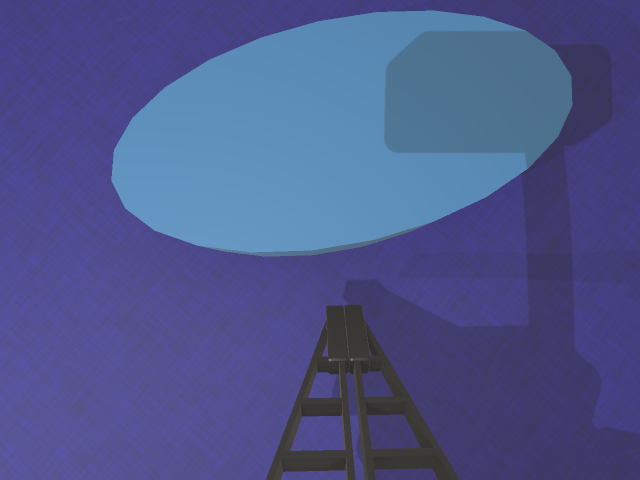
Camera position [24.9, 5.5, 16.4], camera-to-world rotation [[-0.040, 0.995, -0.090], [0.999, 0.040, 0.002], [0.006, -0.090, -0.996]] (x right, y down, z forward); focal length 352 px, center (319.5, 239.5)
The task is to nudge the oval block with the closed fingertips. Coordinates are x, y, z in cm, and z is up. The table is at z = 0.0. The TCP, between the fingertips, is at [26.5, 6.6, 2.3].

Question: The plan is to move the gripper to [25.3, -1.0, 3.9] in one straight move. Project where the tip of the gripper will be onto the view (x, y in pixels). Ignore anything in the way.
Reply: [133, 274]

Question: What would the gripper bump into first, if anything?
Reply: Nothing
